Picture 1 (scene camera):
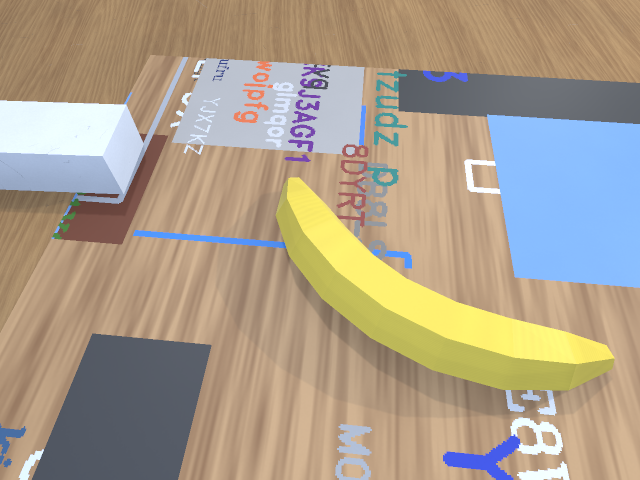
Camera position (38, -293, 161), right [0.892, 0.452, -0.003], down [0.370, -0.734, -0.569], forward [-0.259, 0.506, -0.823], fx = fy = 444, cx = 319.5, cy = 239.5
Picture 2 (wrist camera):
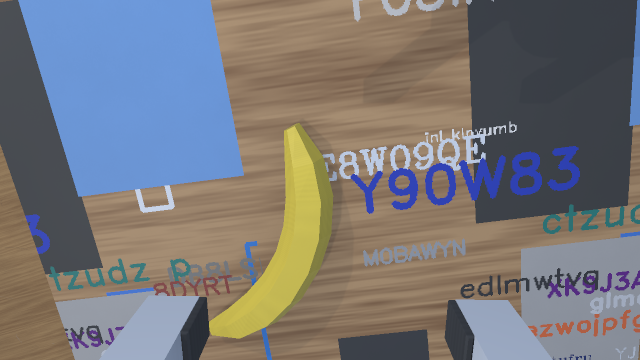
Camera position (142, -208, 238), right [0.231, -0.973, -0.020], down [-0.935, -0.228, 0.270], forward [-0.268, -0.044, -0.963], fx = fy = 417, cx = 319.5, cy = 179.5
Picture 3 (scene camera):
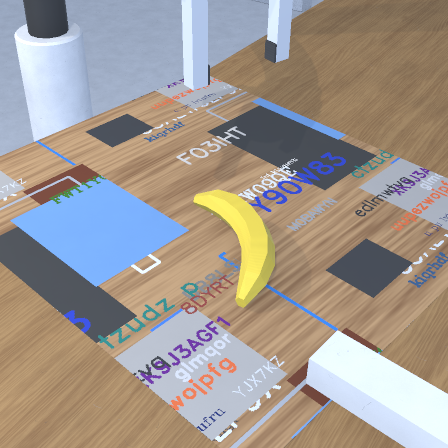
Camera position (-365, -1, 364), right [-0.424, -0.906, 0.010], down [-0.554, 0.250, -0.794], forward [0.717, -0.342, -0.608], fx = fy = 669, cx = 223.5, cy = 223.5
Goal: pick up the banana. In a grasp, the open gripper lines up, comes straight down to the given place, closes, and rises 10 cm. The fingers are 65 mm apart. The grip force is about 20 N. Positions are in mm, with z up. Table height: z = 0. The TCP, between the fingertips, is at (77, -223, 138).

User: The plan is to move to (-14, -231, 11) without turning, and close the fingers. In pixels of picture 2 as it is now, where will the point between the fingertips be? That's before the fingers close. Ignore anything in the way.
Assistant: (305, 324)

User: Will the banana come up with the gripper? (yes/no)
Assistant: no

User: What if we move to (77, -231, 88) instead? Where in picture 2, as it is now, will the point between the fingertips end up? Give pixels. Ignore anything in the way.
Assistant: (346, 246)

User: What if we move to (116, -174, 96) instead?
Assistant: (213, 118)

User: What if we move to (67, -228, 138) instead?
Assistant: (337, 351)

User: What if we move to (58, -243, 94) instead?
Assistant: (366, 303)

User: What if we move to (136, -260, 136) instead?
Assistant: (531, 140)

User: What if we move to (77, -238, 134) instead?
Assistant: (377, 319)

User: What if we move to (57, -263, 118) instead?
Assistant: (428, 357)
